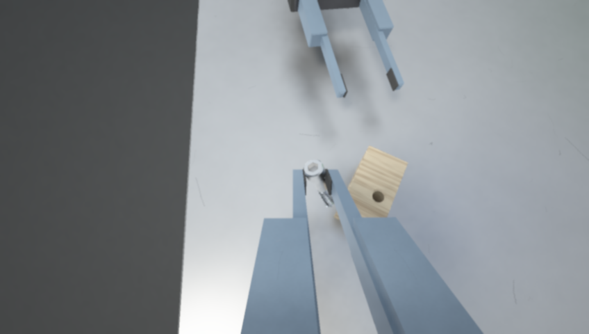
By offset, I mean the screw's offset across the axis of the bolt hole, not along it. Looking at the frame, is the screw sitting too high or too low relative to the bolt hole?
Too low
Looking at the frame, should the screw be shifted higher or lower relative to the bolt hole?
Higher
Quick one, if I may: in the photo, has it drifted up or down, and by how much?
Down, 6.1 mm
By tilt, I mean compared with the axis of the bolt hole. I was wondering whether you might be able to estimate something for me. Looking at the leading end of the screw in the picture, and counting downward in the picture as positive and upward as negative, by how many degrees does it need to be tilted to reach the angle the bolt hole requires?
-8°
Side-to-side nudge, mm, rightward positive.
39.2 mm
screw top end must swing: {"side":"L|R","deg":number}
{"side":"R","deg":18}
